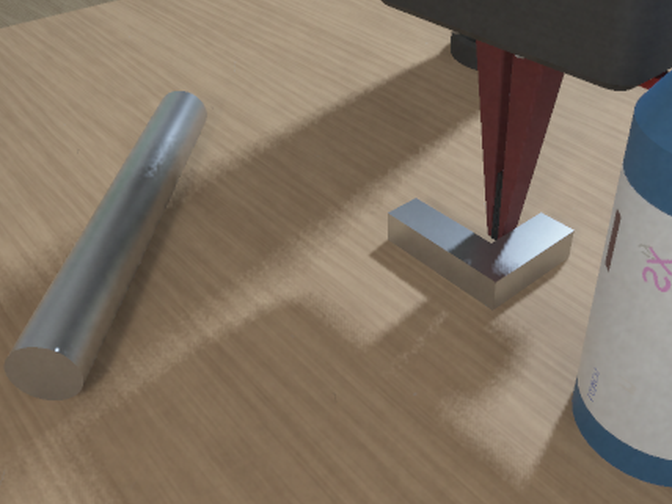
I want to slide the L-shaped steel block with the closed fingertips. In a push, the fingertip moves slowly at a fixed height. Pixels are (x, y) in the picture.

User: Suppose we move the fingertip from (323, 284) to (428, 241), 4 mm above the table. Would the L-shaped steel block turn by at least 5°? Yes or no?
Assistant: Yes
